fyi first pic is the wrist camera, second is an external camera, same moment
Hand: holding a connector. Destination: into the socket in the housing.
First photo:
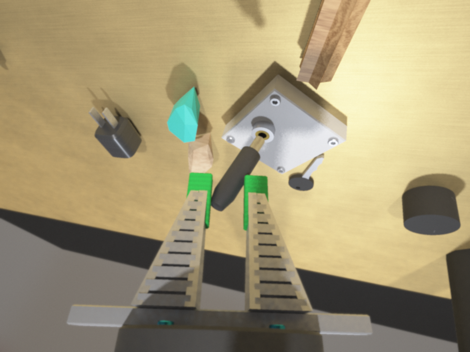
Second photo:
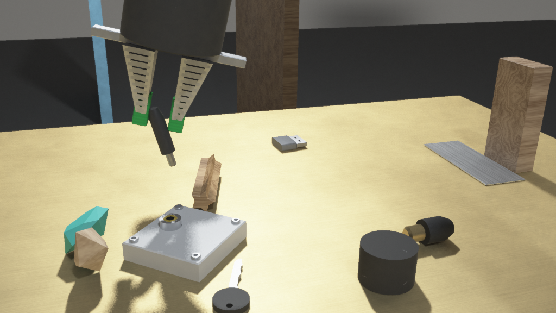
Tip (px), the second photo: [173, 165]
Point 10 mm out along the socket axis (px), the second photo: [169, 205]
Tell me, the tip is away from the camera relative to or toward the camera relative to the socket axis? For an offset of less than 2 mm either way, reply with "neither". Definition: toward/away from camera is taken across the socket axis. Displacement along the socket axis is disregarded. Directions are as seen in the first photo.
Toward
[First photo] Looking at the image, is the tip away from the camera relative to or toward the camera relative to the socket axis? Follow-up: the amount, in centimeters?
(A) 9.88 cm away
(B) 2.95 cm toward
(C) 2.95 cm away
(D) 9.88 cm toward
B
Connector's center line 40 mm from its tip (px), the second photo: [155, 114]
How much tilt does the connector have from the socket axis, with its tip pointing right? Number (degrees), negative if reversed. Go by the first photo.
15
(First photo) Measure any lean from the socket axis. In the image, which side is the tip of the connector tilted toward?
Right
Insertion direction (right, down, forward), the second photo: [-0.01, 0.93, 0.37]
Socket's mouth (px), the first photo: [262, 135]
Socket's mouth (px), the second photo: [170, 218]
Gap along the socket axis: 2.73 cm
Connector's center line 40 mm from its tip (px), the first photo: [221, 198]
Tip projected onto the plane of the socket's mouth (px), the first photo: [270, 102]
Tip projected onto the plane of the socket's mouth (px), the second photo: [175, 199]
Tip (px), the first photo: [260, 139]
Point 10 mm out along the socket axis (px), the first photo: [259, 147]
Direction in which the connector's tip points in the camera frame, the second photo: [0.24, 0.90, 0.37]
